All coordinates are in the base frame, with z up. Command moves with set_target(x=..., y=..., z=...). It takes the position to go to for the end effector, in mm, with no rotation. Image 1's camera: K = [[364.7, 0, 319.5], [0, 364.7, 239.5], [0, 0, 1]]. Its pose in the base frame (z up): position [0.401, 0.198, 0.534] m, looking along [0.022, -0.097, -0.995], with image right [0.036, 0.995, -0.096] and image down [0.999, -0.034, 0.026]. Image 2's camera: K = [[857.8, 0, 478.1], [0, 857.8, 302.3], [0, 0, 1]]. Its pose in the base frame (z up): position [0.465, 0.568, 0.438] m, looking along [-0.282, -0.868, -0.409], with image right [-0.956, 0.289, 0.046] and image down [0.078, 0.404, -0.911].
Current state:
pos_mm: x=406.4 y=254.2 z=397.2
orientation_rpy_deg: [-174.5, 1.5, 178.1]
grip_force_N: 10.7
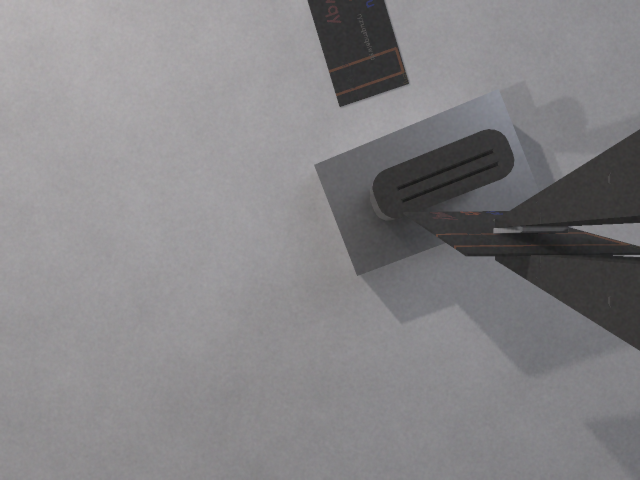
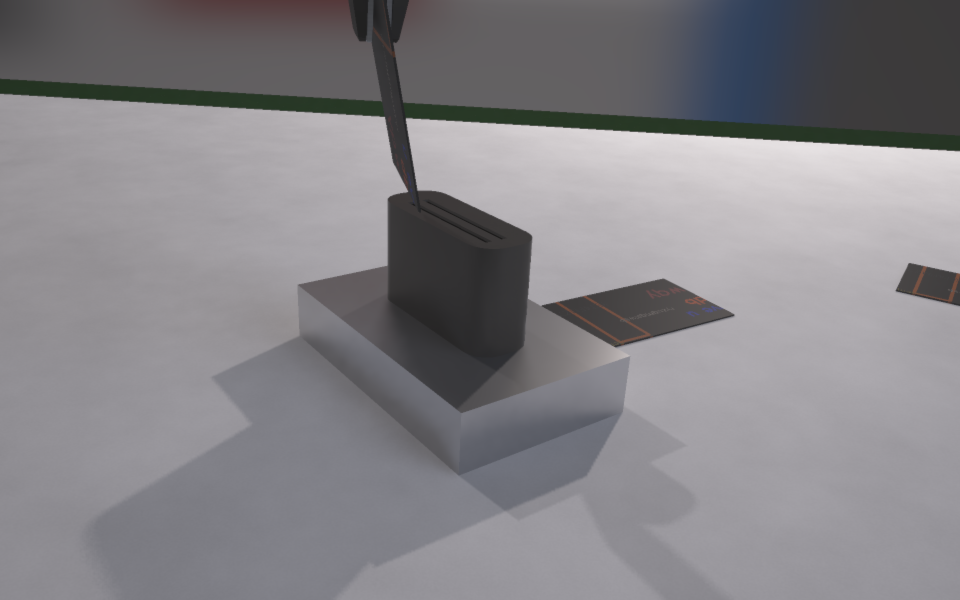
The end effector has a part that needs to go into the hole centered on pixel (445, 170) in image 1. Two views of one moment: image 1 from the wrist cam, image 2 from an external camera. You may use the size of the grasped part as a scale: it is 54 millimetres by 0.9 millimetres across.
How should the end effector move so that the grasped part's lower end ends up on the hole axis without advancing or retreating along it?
set_target(x=382.5, y=253.2, z=397.2)
